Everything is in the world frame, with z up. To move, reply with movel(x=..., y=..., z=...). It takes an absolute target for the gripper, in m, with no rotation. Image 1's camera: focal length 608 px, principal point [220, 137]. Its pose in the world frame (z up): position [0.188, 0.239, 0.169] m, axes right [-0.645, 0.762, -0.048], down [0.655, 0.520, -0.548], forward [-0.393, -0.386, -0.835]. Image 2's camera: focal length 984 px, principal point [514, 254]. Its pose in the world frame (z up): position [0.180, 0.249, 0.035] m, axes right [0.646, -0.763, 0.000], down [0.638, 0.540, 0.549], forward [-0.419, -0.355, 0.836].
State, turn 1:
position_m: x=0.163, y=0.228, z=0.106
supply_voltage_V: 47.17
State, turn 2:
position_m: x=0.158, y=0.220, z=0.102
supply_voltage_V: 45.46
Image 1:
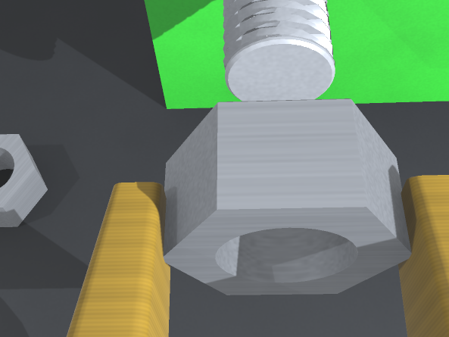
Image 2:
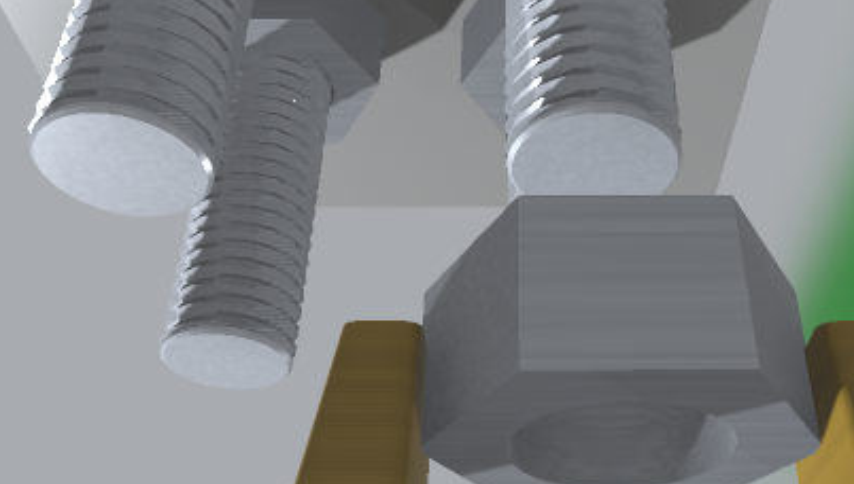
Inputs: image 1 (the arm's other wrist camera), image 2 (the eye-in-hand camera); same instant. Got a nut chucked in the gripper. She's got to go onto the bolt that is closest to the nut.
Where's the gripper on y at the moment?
0.220
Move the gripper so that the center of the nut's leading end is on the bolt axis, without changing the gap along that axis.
movel(x=0.158, y=0.220, z=0.103)
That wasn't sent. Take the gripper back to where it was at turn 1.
movel(x=0.163, y=0.228, z=0.106)
